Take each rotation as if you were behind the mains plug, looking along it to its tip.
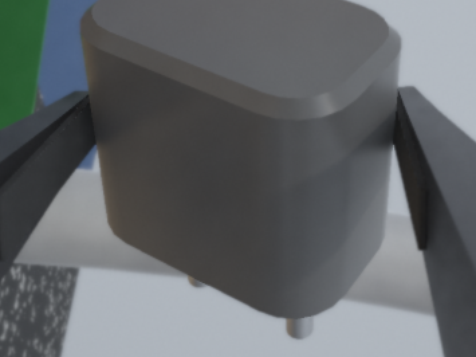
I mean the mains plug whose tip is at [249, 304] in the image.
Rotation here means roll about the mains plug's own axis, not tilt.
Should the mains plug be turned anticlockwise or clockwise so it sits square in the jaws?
Anticlockwise
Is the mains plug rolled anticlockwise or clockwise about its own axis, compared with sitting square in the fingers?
Clockwise
